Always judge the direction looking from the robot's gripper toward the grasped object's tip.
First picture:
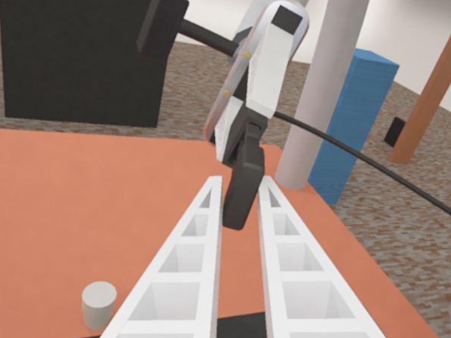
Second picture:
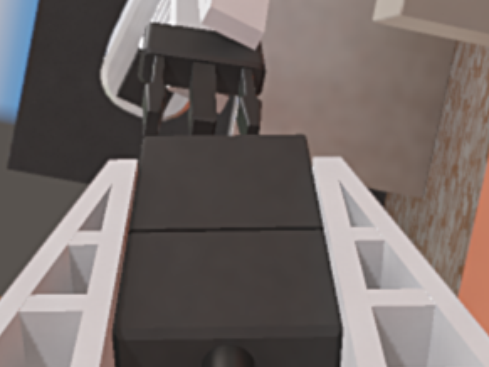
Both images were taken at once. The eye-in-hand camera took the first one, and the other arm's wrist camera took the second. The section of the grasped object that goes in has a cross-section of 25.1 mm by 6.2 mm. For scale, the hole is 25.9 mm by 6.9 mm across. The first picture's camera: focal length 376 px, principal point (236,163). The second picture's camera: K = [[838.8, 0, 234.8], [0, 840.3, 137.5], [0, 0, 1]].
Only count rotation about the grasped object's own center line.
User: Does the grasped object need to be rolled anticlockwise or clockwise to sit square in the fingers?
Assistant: anticlockwise
